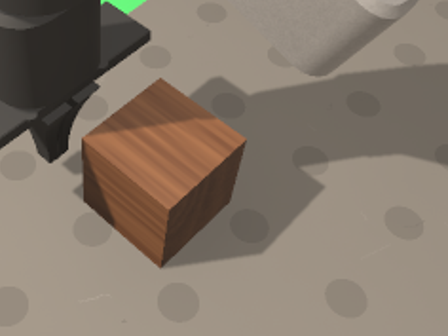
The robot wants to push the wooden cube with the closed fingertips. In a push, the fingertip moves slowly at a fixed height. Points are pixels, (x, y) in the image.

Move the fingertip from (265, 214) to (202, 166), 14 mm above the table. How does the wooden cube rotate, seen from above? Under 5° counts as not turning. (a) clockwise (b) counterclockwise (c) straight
b
